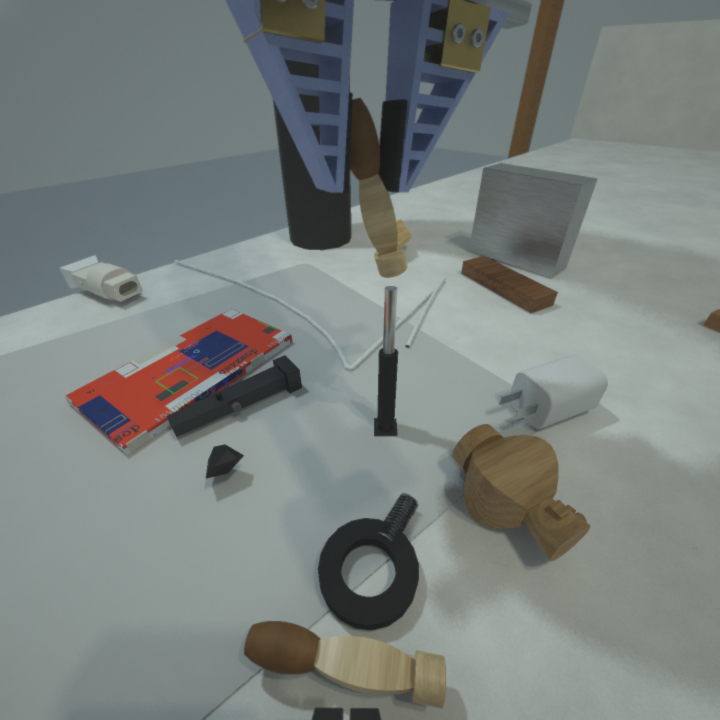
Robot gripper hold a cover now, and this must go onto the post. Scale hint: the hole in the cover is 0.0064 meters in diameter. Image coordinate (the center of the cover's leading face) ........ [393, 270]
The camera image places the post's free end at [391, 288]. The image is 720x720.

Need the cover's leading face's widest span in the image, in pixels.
29 px

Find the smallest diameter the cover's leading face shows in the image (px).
14 px

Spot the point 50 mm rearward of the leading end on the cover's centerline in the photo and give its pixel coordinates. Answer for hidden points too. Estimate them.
[360, 148]

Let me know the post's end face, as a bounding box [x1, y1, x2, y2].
[384, 285, 397, 290]

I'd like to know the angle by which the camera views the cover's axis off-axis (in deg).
62 degrees

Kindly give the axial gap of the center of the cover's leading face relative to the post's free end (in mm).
9 mm

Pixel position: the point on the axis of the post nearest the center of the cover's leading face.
[391, 268]

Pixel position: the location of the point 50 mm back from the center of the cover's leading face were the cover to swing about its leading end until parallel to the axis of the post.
[398, 138]

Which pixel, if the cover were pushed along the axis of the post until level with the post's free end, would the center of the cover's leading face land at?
[392, 290]

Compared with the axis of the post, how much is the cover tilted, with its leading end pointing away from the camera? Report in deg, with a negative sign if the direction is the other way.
10

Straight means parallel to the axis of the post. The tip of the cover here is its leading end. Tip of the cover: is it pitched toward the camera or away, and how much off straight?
Away, 10°

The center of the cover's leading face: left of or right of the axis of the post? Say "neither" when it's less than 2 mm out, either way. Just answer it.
neither

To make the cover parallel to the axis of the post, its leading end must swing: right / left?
left

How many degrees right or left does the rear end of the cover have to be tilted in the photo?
16° right.

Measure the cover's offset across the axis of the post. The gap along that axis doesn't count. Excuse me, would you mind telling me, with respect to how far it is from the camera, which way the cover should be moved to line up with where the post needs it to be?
Farther from the camera

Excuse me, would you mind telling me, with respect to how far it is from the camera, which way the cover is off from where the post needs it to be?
Too near the camera
